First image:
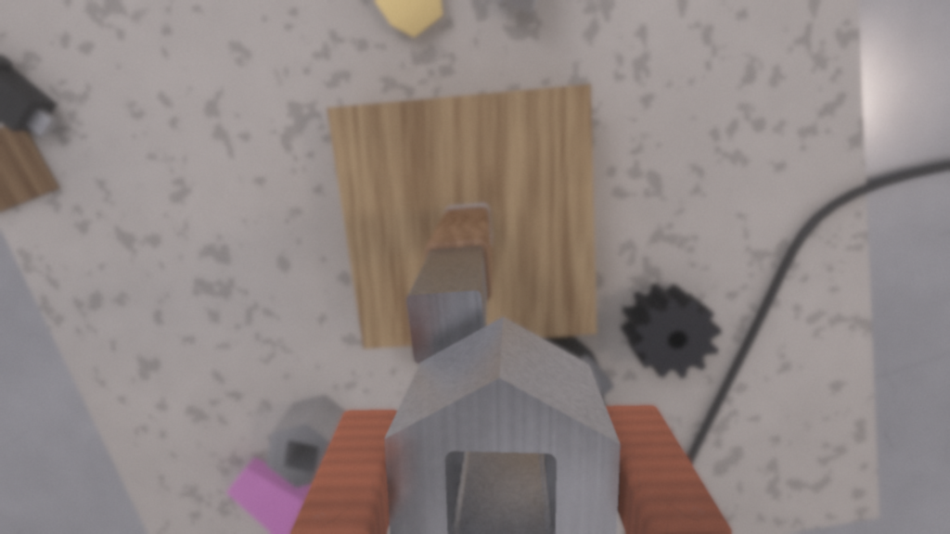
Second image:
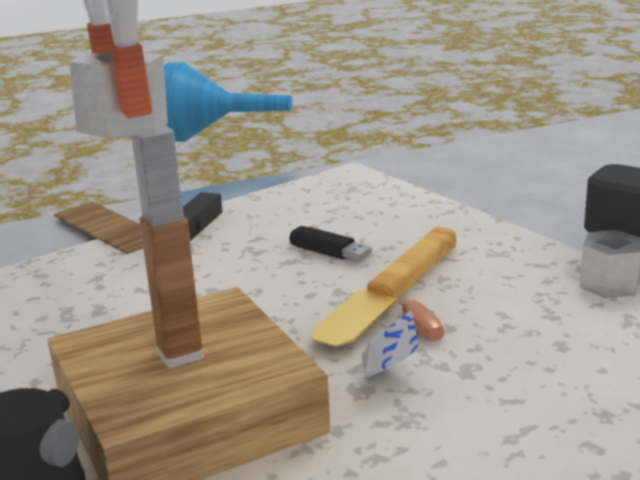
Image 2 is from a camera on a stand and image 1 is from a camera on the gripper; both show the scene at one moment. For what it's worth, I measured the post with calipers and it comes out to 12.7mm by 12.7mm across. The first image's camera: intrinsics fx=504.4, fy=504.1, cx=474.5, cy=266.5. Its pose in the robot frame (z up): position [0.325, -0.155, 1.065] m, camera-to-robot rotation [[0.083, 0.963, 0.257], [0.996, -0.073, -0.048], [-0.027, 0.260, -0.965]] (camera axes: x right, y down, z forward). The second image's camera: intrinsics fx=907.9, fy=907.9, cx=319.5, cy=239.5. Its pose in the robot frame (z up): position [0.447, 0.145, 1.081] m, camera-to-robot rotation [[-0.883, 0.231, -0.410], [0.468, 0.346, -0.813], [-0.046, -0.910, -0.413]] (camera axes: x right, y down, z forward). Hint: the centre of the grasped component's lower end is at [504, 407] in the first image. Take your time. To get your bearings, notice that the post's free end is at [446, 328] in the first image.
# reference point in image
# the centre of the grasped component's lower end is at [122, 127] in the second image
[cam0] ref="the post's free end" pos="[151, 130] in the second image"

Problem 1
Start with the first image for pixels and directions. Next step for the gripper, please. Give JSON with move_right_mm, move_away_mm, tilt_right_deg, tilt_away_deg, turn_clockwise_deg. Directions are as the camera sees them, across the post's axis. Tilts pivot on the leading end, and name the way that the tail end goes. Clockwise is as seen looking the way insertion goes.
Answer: {"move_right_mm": -10.5, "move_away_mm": -11.3, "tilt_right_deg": 3, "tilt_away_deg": 4, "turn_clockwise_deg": -4}
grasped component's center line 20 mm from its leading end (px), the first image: [501, 481]
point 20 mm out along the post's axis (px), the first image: [434, 384]
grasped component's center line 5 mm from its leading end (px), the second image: [121, 113]
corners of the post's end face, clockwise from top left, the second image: [129, 129], [162, 122], [174, 131], [140, 137]
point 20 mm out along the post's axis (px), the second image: [144, 75]
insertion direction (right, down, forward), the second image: [0.05, 0.91, 0.41]
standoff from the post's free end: 5.5 mm
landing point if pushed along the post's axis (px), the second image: [125, 143]
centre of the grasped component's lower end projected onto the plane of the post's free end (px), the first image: [503, 391]
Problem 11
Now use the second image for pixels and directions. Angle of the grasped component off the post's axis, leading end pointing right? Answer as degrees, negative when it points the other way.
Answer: -3
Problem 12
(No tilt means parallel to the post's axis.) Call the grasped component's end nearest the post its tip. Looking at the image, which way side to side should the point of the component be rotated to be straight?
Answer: Right
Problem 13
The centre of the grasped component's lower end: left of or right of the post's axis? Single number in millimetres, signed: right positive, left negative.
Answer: -9.8
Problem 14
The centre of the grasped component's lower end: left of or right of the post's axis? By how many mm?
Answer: left, 9.8 mm
